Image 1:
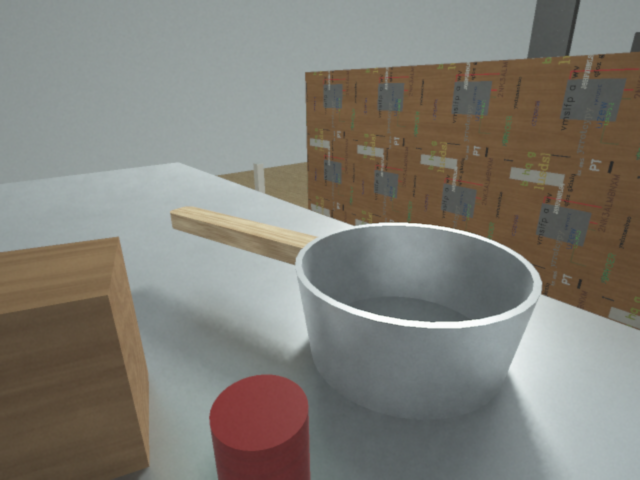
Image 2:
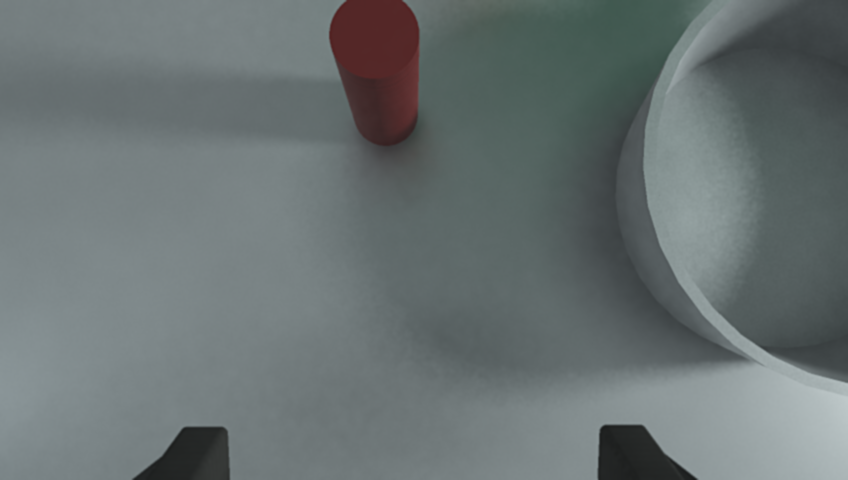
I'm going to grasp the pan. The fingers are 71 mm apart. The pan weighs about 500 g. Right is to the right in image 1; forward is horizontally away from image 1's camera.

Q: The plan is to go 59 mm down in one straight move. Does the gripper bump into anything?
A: No
